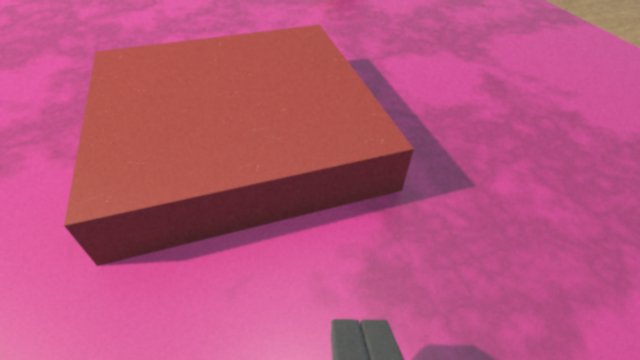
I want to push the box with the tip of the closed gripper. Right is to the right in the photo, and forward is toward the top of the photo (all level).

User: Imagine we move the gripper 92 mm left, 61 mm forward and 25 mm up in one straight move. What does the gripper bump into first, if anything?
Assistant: Nothing

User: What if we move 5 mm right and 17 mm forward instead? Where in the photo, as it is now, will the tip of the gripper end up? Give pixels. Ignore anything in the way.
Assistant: (369, 279)
